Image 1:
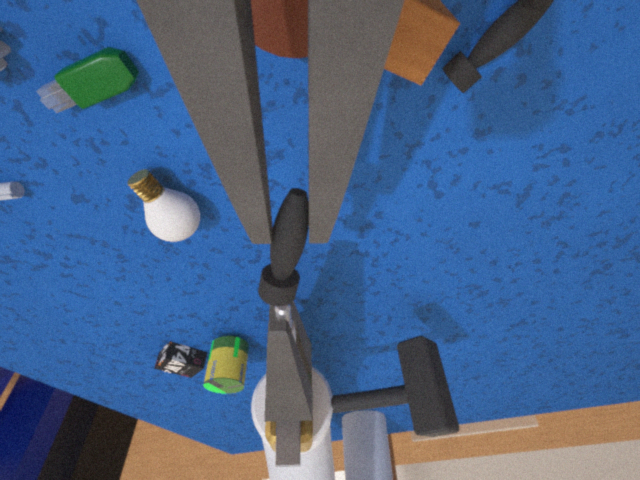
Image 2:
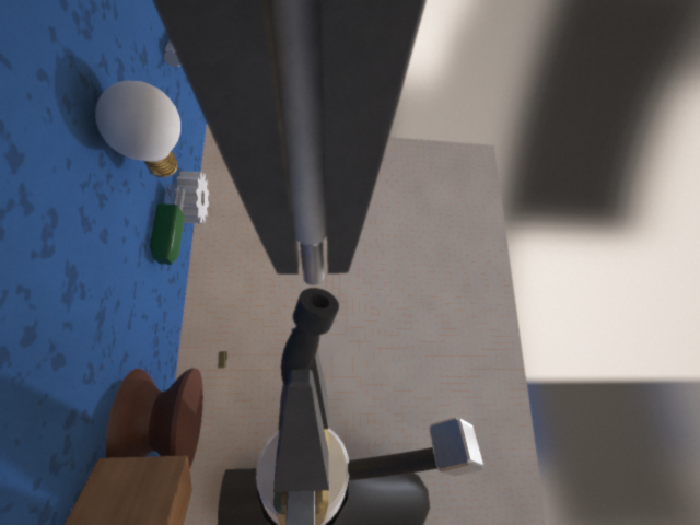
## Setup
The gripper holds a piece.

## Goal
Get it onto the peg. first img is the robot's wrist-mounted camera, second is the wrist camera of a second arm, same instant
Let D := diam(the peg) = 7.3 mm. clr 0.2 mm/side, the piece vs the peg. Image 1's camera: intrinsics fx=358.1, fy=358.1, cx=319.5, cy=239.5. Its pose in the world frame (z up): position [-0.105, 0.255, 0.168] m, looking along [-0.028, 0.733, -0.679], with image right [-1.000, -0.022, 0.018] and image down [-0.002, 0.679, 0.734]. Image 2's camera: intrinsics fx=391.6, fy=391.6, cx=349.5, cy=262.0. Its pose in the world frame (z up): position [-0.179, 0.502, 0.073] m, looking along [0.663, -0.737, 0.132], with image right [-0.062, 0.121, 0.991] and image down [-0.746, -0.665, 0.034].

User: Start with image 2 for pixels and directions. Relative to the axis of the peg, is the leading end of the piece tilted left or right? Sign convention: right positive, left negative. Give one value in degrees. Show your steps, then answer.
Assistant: Leading end at [319, 301]
30 mm back along its center line: [299, 352]
If it were straight, that would be at [321, 341]
The difference has a component of 22.7 px left
At about 2.35 px/mm, that's 22.7 / 2.35 = 9.7 mm
Its rear end leans asin(9.7 / 30) = 19° that way, so its leading end points right
So: 19
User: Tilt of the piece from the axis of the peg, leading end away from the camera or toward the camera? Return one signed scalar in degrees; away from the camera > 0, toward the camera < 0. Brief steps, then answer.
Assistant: Leading end at [319, 301]
30 mm back along its center line: [299, 352]
If it were straight, that would be at [321, 341]
The difference has a component of 11.9 px toward the camera
At about 2.08 px/mm, that's 11.9 / 2.08 = 5.7 mm
Its rear end leans asin(5.7 / 30) = 11° that way, so its leading end points away from the camera
So: 11
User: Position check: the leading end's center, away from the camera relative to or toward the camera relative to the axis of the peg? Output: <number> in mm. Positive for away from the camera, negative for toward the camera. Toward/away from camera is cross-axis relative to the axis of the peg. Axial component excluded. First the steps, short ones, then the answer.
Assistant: Image 2: leading end at [319, 301], peg at [313, 279]
Image 1: leading end at [276, 293], peg at [282, 305]
Let g be the gap along the axis, d the offset away from image 2's camera, and s the offset to the right in image 2
s ≈ 1.7 mm
In image 2 it looks 8.4 mm out along the axis: 0.63 g - 0.77 d + 0.01 s = 8.4
In image 1 it looks -1.7 mm across the axis (right is positive): -0.98 d - 0.2 s = -1.7
Solving: g = 15.0 mm, d = 1.4 mm
So: 1.4
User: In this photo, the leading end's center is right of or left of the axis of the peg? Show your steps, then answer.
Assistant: Leading end at [319, 301], peg at [313, 279]
Gap along the axis ≈ 14.8 mm
Pushed straight on, it lands at [318, 276]
Its miss has a component of 4.9 px right
Scale that way ≈ 2.88 px/mm
Offset = 4.9 / 2.88 = 1.7 mm
So: right
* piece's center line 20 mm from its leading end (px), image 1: [284, 255]
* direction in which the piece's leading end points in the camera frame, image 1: [-0.22, 0.81, 0.54]
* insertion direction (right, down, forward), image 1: [-0.02, 0.61, 0.79]
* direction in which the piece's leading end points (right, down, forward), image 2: [0.33, -0.78, -0.54]
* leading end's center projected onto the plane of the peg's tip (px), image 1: [279, 309]
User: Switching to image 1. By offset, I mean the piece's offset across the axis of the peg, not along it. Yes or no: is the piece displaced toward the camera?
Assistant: Yes
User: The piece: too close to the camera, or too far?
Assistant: Too close
